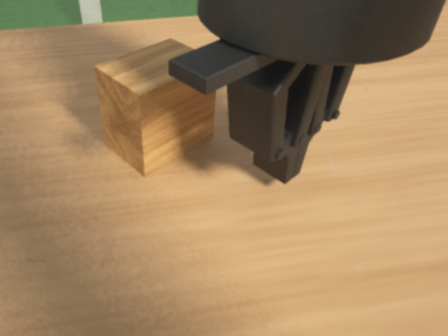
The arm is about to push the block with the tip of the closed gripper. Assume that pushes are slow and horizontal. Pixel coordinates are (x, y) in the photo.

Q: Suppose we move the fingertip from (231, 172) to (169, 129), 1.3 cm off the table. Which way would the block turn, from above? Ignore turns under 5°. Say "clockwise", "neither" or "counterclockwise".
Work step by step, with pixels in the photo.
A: In the photo, it goes mostly left.
The center of mass is at (158, 104). Projected to the push's height, it's at (159, 122).
The push's line passes through the center of mass.
Pushing left, through the center of mass, slides it with almost no turn.
Answer: neither
